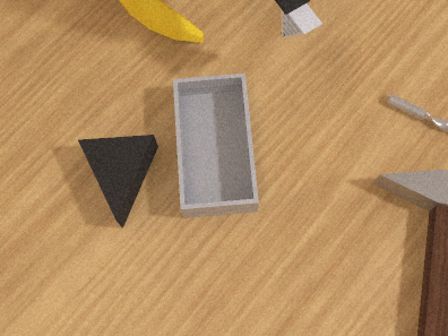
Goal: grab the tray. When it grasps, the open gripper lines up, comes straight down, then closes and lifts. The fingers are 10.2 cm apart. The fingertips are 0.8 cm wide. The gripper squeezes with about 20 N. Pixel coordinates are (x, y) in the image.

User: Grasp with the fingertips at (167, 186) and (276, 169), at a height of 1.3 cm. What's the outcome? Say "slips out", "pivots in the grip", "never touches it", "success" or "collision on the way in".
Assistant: success
